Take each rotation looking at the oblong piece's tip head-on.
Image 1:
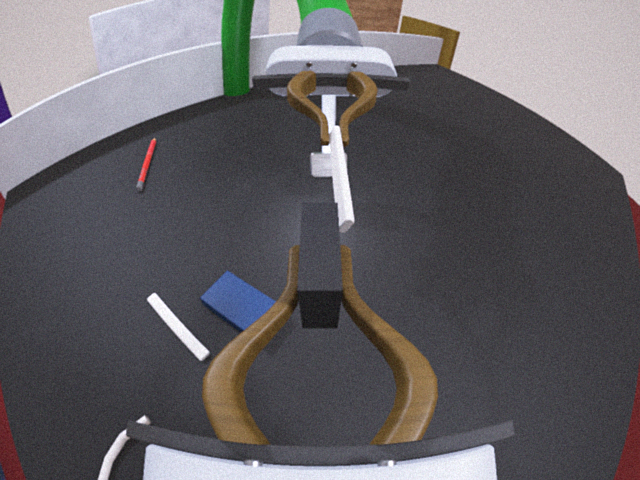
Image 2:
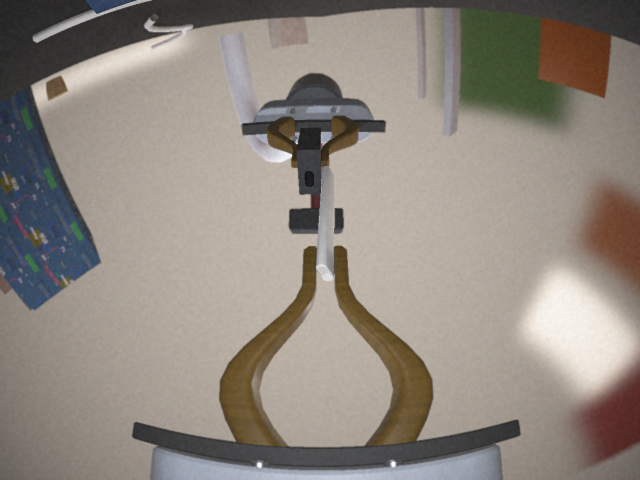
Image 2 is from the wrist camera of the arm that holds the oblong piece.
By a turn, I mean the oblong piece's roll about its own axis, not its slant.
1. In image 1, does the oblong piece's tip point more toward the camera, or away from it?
Toward
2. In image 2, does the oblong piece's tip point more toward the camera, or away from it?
Away
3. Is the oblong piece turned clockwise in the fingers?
Yes
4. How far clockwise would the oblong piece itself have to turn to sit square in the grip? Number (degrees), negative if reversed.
-26.5
